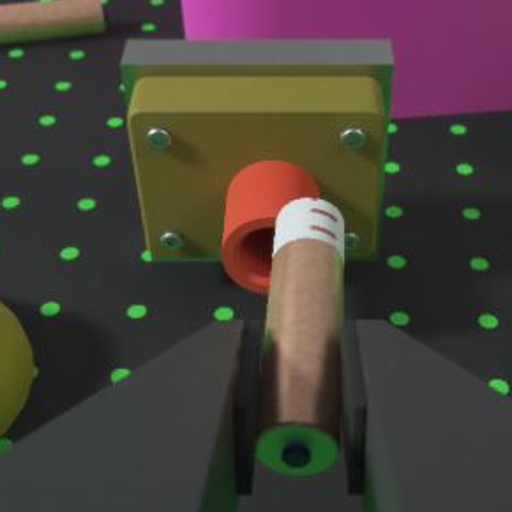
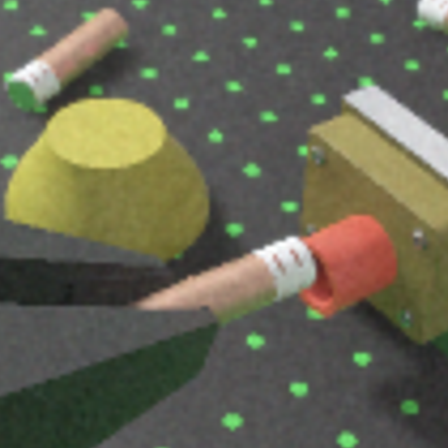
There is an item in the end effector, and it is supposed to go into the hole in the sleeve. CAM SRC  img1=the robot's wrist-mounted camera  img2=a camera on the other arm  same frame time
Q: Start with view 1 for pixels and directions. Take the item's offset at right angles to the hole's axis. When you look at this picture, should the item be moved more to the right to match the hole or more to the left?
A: left

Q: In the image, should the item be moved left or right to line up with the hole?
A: Left

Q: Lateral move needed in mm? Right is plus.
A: -6 mm

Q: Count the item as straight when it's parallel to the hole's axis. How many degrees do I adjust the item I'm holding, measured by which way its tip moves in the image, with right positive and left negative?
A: -3°

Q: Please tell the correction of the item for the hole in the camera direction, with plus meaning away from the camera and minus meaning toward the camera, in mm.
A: +15 mm
